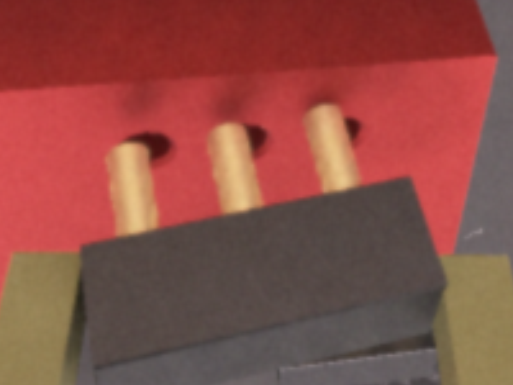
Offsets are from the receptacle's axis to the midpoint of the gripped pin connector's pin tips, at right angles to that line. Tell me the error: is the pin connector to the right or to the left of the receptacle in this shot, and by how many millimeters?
To the left, 2.0 millimeters

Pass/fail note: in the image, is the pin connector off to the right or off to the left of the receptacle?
Off to the left

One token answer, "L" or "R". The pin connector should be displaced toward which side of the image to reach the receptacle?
R

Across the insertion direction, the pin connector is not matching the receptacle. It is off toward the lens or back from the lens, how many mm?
Toward the lens, 5.0 mm.

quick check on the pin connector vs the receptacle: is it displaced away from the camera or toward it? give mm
toward the camera, 5.0 mm

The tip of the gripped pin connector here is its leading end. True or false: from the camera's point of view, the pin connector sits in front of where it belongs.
True

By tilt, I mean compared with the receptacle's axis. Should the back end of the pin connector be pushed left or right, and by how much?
Left, 6°

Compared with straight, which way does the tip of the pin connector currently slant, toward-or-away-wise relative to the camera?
Toward the camera

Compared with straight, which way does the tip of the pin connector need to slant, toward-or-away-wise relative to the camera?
Away from the camera

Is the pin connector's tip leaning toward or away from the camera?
It's leaning toward the camera.
